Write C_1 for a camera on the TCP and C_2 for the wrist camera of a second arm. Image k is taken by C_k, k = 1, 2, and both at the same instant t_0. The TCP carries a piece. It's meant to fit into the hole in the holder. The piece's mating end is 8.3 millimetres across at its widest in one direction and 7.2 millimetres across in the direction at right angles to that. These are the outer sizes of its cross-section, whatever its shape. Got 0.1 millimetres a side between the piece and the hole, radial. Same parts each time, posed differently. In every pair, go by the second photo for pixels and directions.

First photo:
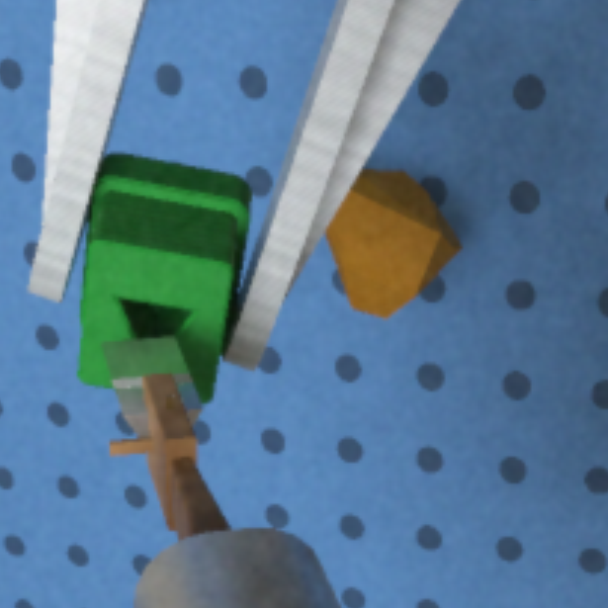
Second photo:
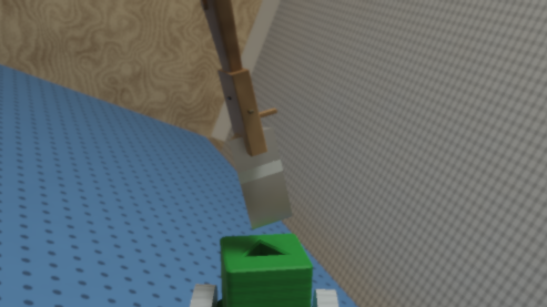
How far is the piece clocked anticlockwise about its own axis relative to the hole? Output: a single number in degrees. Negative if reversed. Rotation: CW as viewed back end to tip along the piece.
8.8
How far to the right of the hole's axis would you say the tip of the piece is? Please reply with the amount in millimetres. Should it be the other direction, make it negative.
1
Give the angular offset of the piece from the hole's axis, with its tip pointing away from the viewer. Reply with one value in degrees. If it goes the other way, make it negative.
3.9
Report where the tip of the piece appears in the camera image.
(268, 219)

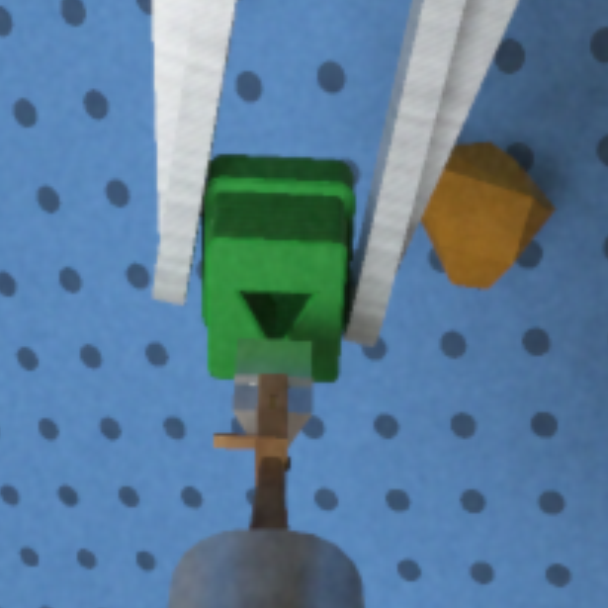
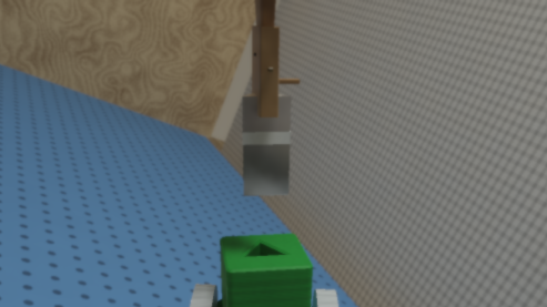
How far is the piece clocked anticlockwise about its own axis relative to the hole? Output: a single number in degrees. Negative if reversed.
0.0
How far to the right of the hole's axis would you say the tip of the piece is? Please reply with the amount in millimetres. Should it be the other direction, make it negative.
0
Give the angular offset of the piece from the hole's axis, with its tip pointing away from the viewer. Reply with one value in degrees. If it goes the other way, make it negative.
0.0
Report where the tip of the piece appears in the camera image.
(264, 192)

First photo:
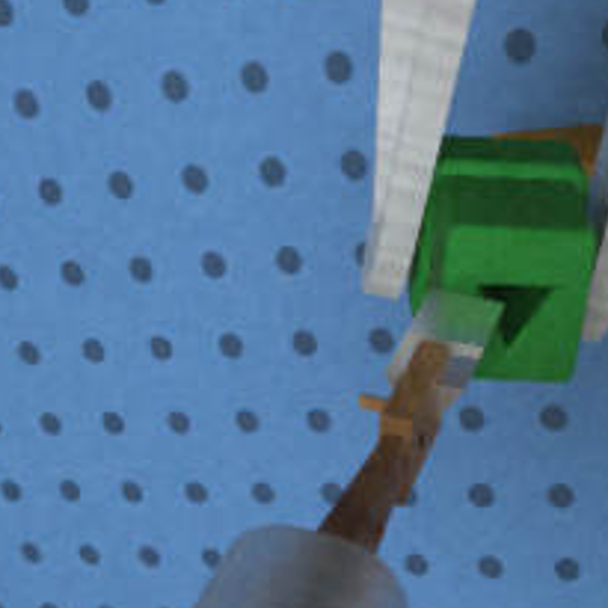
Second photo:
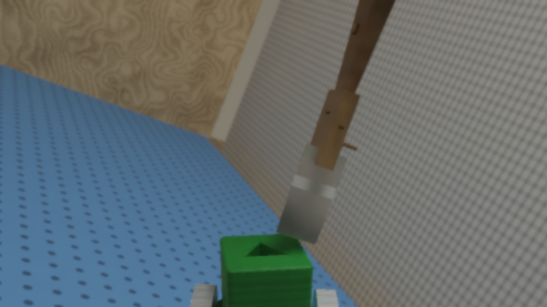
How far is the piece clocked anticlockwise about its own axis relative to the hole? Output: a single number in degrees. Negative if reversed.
0.0
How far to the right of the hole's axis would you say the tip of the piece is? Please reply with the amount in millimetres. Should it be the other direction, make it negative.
6
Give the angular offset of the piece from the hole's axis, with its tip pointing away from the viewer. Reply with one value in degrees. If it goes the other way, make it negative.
-10.9
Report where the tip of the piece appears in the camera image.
(293, 235)

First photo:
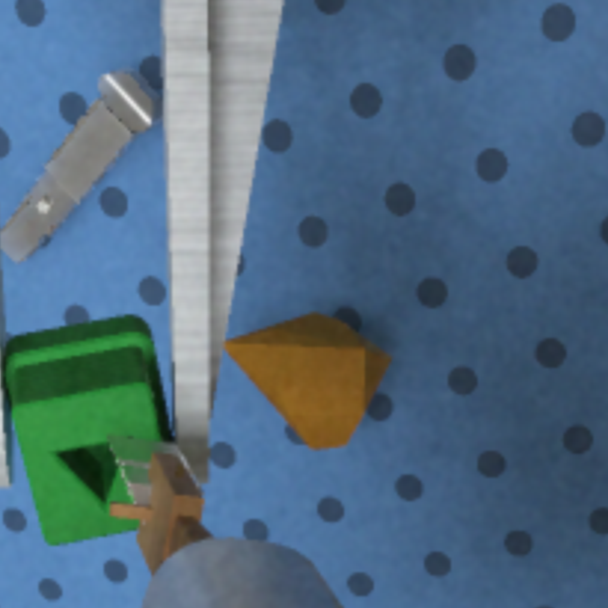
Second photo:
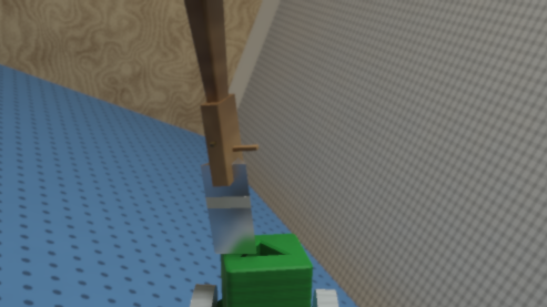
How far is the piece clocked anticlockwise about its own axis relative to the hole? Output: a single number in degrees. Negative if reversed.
-21.6
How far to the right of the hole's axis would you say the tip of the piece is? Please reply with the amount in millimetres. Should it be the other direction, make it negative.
-5
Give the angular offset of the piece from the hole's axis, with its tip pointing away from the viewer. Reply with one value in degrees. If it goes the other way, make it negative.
1.4
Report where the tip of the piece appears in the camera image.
(239, 248)

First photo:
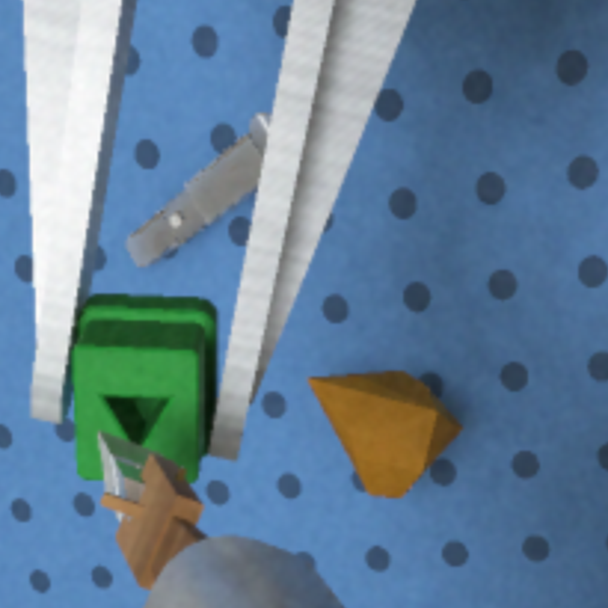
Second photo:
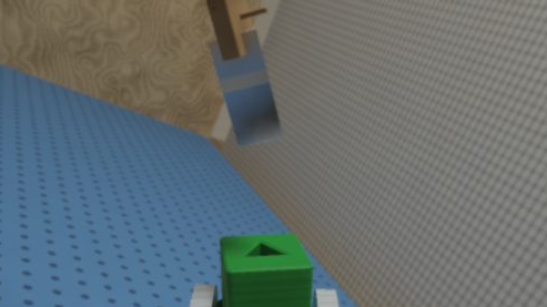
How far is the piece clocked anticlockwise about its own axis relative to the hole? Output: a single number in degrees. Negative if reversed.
-23.8
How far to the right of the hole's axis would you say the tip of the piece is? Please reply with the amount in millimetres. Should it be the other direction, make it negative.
0
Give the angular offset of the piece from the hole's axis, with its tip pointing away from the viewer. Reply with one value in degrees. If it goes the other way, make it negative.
2.5
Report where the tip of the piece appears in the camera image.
(264, 138)

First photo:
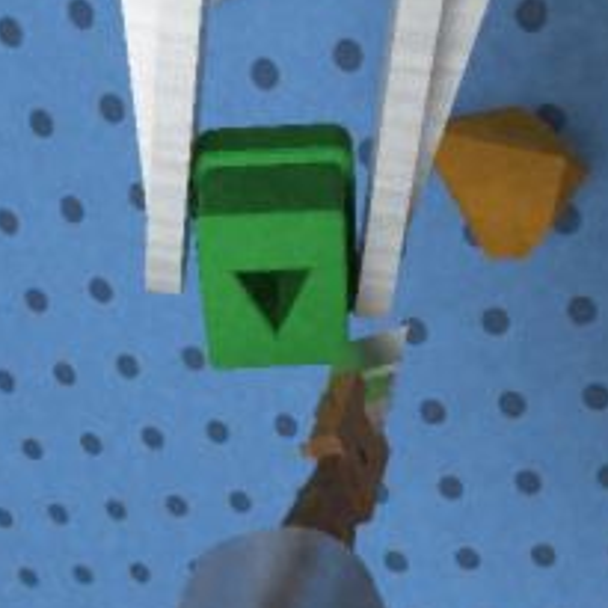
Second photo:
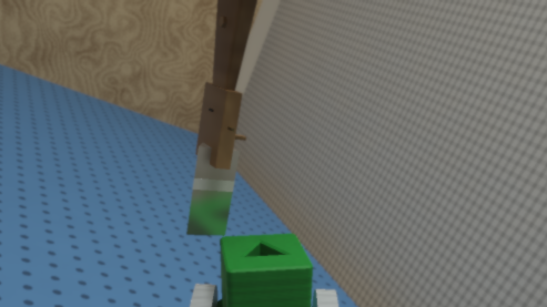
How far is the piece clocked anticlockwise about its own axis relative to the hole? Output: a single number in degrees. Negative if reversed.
18.7
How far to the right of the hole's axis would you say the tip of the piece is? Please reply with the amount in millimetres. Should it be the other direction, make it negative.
-12
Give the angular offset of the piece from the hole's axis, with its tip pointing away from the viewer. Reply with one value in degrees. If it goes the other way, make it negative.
-1.7
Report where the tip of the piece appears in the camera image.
(201, 231)
